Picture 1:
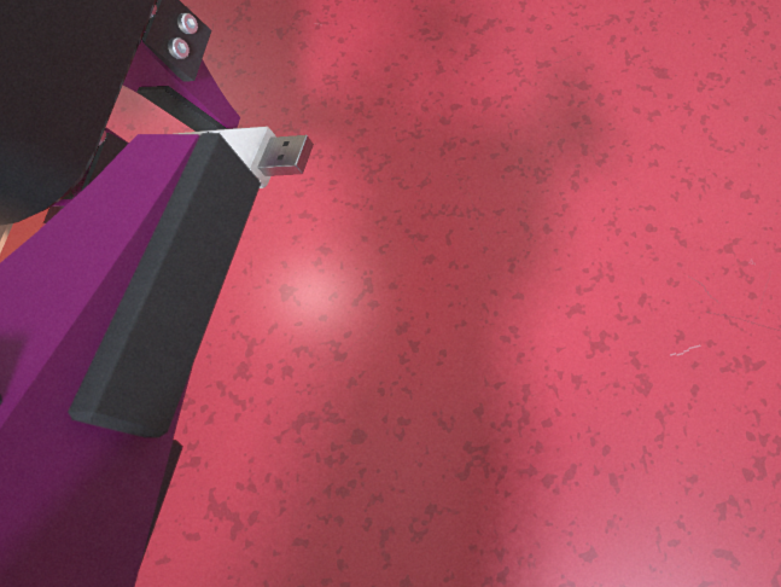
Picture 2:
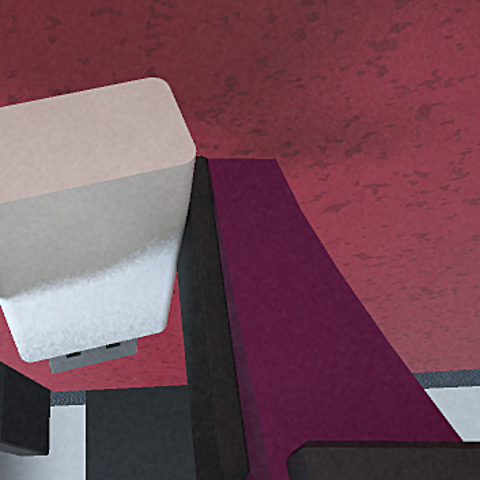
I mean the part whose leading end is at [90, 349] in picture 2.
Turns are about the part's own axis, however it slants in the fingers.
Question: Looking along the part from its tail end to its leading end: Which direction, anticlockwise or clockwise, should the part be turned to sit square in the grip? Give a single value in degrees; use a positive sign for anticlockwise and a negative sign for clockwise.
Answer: -13

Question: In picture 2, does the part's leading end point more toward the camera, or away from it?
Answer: Away
